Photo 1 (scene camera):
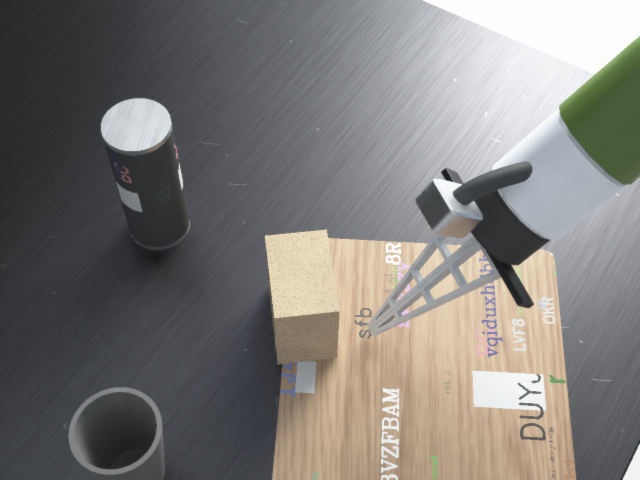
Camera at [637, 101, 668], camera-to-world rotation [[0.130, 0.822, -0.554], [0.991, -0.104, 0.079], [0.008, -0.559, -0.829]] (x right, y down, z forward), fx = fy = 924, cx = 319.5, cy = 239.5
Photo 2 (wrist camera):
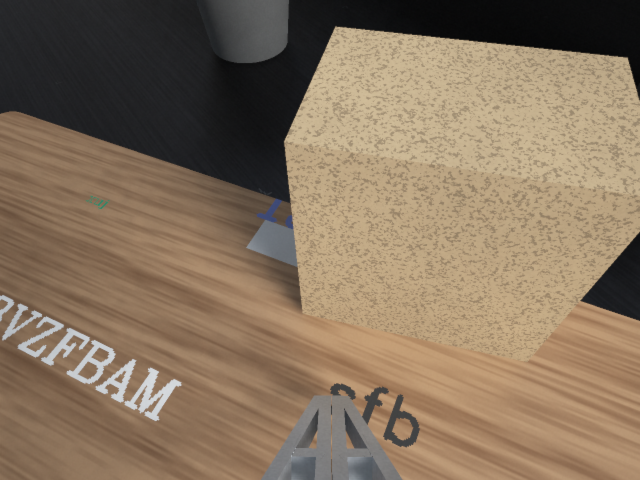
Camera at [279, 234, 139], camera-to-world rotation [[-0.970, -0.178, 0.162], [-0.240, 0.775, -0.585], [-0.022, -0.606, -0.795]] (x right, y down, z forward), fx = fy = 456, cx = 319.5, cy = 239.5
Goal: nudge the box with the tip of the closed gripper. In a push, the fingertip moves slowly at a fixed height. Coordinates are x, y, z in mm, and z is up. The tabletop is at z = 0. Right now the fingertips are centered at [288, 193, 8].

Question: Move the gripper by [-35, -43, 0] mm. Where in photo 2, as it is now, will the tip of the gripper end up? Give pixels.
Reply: [465, 298]

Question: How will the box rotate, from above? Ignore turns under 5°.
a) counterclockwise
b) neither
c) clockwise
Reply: a

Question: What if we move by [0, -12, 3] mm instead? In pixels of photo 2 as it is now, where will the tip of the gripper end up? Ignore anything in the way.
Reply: [340, 359]
